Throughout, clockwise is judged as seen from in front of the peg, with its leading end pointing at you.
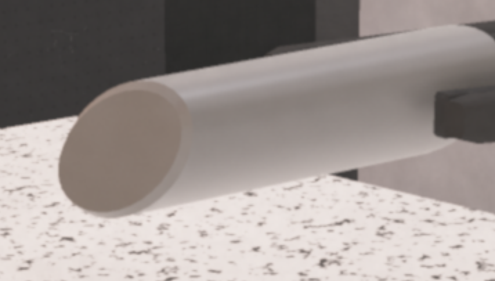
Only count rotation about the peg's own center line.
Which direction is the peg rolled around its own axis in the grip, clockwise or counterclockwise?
counterclockwise
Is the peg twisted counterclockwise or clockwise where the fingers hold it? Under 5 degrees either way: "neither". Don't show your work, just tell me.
counterclockwise
